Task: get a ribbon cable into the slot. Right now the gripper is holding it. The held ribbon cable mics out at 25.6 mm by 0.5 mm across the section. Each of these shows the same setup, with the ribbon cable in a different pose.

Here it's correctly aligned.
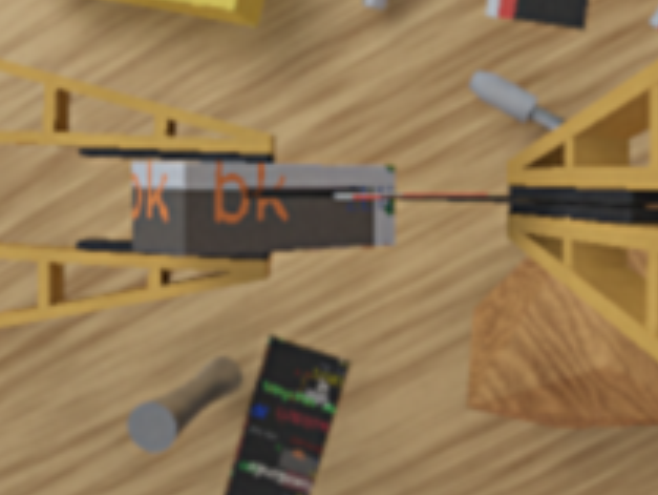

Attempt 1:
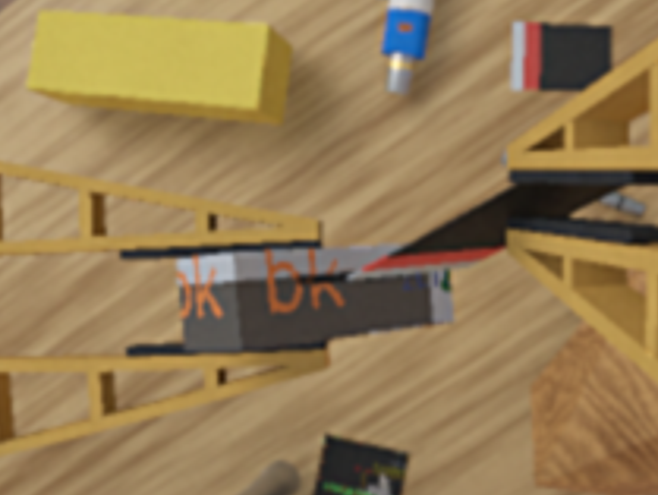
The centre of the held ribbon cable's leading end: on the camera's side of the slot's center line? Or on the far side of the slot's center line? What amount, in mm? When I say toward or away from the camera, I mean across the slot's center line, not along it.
0 mm

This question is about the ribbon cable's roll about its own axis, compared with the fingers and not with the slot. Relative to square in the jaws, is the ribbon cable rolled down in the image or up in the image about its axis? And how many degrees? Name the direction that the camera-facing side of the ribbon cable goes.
1° down

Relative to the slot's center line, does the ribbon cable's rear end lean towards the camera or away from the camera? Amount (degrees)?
3° towards

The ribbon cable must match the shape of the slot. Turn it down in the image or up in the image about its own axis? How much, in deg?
0°
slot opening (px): x=360, y=275

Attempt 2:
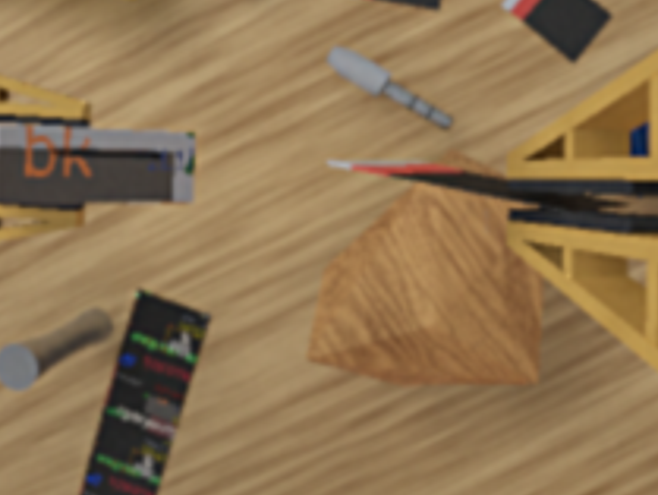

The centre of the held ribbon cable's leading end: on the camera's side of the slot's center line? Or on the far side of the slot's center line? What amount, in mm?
2 mm to the far side

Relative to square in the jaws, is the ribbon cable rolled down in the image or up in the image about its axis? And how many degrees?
1° down

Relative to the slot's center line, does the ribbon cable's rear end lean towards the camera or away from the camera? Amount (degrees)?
12° away

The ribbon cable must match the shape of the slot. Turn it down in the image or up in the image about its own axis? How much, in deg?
0°
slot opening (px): x=109, y=153

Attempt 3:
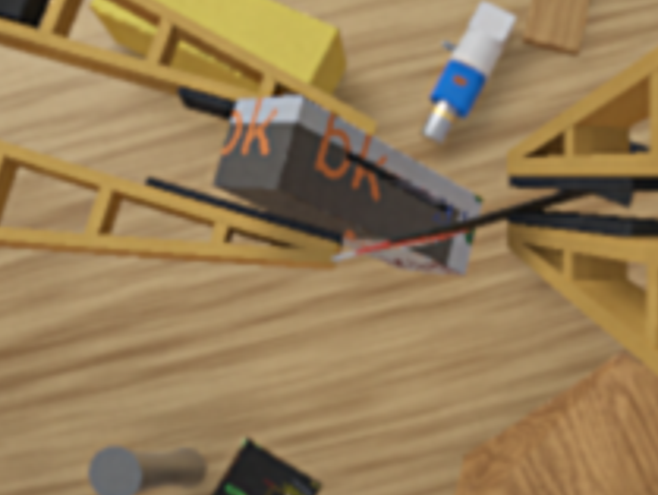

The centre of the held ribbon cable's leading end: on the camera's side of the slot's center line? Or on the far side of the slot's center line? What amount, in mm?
12 mm to the camera's side

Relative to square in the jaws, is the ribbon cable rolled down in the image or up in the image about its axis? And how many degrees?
2° down

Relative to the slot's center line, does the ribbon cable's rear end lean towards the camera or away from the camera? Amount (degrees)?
10° away

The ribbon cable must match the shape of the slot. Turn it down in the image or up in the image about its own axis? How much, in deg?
23° up
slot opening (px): x=401, y=183

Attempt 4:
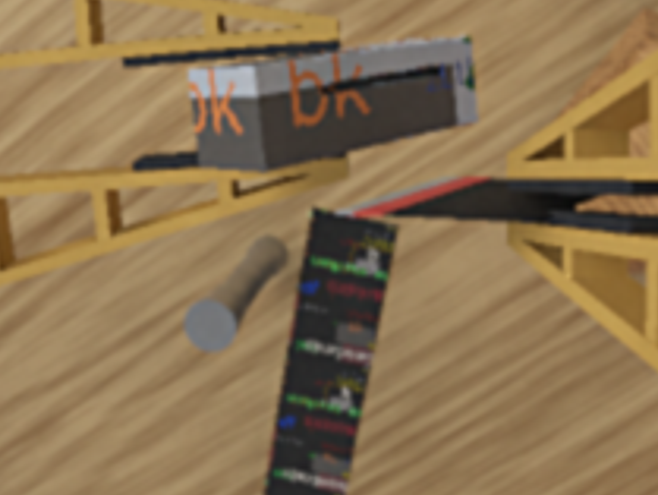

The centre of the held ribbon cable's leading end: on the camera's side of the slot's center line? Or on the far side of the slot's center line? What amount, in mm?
2 mm to the far side

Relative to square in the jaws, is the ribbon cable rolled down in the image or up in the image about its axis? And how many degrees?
12° down

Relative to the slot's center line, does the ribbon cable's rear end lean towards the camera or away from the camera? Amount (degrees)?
1° towards

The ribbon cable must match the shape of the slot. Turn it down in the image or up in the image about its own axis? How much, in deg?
1° up
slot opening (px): x=385, y=79

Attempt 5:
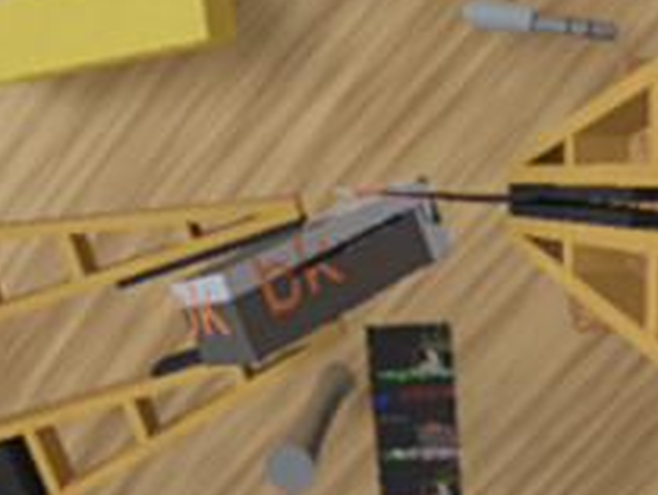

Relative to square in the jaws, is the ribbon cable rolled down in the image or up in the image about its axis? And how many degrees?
4° up

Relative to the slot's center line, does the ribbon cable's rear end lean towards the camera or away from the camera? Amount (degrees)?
3° away

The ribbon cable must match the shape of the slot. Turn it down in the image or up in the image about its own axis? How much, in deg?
23° down
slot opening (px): x=350, y=243

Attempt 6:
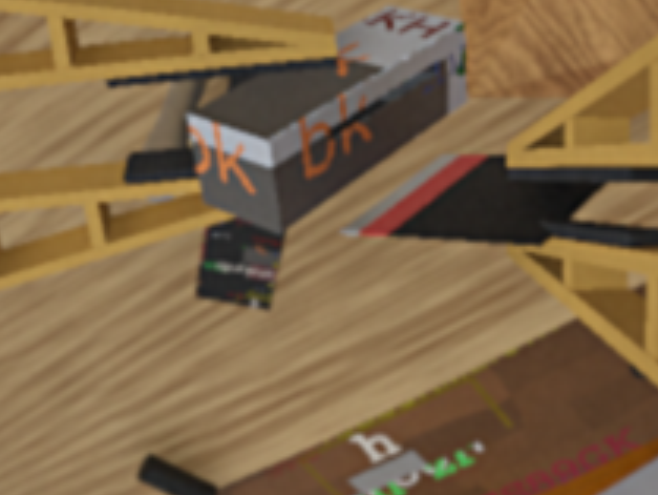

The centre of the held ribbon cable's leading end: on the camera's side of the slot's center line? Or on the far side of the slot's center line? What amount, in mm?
8 mm to the far side

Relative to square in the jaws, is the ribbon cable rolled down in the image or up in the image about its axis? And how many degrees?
28° down

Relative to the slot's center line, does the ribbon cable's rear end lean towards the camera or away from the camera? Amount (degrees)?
13° towards

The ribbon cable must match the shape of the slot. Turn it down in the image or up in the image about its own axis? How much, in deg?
2° up
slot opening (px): x=386, y=99

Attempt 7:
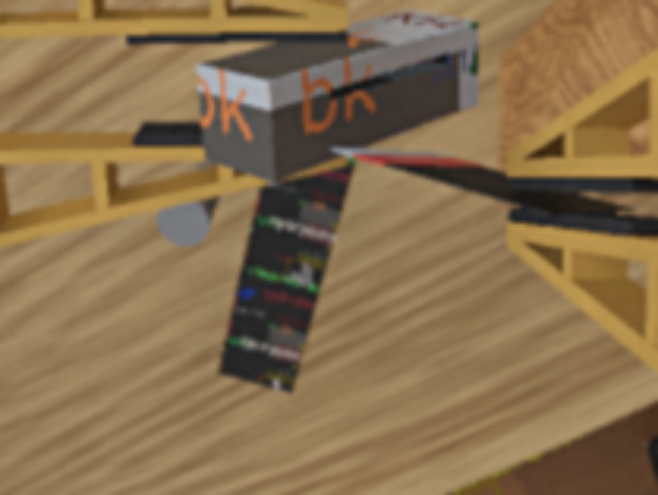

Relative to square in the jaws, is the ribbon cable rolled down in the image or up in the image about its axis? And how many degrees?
0°

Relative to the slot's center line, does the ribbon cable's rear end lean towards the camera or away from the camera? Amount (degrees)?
2° away

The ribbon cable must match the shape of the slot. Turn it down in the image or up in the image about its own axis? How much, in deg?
17° down
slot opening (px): x=393, y=76
